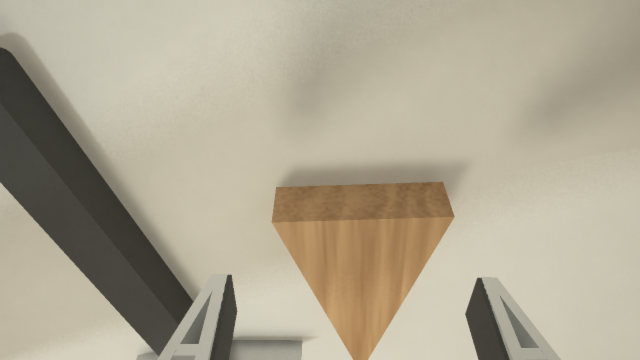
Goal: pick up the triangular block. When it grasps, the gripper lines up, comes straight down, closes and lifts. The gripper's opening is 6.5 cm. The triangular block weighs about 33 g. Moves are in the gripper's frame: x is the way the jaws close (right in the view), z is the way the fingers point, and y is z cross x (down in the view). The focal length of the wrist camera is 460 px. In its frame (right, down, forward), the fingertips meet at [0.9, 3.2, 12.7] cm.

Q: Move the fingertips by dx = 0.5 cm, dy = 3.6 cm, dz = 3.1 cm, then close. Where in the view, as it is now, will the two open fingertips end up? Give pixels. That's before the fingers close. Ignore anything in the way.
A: [271, 288] and [444, 290]

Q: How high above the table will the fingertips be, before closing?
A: 2.1 cm

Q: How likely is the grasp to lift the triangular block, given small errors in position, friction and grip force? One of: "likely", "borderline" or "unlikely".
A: unlikely

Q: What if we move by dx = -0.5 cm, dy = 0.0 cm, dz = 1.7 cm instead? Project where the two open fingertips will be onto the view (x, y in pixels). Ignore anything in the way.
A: [228, 247] and [441, 250]

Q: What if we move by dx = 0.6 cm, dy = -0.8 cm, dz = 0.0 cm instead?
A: [253, 273] and [499, 276]

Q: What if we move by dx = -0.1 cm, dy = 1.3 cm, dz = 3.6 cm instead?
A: [251, 235] and [433, 237]

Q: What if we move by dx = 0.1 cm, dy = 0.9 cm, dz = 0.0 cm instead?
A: [242, 313] and [468, 316]
